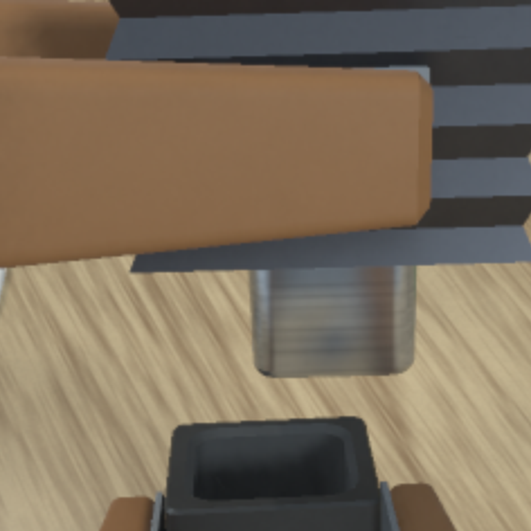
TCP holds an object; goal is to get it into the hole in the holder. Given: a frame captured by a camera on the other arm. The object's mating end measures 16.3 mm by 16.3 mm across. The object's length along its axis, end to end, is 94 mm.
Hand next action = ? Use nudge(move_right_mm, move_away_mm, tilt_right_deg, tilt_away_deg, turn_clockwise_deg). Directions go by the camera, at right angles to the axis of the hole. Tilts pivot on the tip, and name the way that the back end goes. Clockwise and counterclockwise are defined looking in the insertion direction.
nudge(-7.2, 0.3, 0, 0, -3)
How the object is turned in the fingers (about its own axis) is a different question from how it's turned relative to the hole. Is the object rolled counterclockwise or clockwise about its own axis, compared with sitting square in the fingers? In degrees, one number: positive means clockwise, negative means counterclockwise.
0
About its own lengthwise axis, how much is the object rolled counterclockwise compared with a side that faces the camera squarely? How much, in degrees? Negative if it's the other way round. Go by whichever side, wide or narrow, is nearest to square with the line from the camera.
0
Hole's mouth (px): [270, 459]
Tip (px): [333, 349]
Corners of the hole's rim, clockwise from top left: [195, 431], [342, 425], [353, 490], [191, 498]
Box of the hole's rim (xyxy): [191, 425, 353, 498]
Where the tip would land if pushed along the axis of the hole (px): [335, 458]
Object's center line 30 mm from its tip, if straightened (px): [327, 27]
